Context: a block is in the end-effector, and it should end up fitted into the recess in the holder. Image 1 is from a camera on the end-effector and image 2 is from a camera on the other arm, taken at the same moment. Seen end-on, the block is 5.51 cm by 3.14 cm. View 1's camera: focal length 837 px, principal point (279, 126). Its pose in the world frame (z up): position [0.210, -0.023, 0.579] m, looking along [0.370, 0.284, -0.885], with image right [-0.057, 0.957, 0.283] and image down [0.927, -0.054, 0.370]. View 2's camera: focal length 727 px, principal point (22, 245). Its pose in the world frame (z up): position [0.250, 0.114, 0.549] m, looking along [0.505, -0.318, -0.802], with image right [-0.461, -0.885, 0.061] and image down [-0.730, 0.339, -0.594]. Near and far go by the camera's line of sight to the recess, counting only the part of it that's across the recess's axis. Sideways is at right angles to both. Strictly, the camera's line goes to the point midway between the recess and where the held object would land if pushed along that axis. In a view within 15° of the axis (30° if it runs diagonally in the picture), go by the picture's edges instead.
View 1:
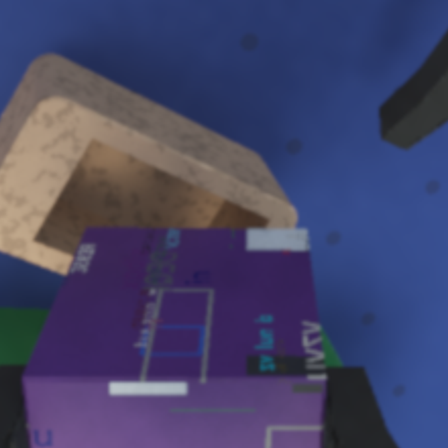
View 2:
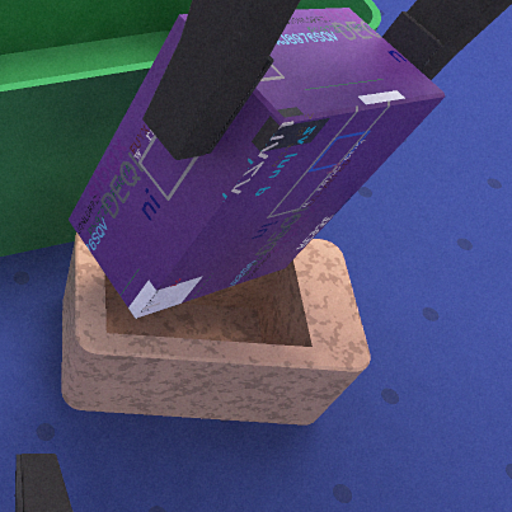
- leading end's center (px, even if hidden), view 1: (197, 281)
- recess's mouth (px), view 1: (156, 229)
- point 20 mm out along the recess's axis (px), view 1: (168, 268)
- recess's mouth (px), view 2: (203, 290)
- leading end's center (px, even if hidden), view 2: (179, 246)
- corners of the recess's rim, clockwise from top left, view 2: (103, 237), (291, 251), (312, 347), (106, 333)
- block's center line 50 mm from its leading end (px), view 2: (286, 101)
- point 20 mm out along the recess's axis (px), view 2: (223, 248)
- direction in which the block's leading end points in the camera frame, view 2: [-0.31, 0.63, 0.71]
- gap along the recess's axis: 0.017 m
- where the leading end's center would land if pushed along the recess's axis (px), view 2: (165, 281)
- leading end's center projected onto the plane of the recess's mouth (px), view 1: (185, 249)
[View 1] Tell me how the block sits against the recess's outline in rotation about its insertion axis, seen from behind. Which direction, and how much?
Counterclockwise, 31 degrees
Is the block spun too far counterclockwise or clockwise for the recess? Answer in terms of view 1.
Counterclockwise
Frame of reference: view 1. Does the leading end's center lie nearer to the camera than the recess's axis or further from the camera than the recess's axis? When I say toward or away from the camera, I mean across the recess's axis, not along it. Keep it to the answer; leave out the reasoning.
further
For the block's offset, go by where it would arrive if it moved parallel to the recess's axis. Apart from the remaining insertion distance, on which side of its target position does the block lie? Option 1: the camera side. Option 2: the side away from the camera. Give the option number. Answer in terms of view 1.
2
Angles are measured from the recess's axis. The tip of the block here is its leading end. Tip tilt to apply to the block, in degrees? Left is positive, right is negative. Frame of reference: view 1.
+14°
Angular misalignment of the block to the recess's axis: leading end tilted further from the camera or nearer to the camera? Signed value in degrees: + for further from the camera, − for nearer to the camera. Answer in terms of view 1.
7
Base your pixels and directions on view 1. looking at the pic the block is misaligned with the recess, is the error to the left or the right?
to the right
